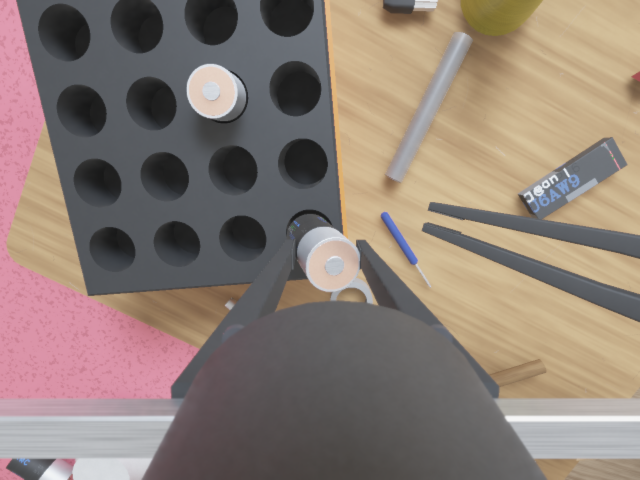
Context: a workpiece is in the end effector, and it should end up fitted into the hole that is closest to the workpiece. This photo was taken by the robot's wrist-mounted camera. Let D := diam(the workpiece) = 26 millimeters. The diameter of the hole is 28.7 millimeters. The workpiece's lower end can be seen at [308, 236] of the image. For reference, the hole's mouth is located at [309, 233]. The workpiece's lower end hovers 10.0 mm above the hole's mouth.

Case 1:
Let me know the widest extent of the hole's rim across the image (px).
48

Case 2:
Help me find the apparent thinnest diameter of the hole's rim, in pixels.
47

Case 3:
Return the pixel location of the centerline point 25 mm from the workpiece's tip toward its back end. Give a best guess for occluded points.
[320, 249]

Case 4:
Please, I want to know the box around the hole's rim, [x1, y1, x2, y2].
[285, 209, 333, 256]

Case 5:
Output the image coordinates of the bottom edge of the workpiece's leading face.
[308, 257]

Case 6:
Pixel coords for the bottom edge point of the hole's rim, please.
[309, 256]

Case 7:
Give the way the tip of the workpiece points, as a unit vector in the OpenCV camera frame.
[-0.25, -0.27, 0.93]

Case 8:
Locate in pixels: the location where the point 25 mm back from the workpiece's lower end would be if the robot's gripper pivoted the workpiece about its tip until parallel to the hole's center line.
[305, 247]

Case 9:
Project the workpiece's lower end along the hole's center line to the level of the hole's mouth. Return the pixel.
[309, 232]

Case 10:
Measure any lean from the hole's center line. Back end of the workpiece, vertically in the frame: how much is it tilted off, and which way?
3.0°, down

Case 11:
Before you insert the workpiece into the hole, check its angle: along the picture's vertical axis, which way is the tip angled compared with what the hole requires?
Up

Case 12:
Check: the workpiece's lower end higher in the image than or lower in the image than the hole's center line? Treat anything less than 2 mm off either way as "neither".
neither

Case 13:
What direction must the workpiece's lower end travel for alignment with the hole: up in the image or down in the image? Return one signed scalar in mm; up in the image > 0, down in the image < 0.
0
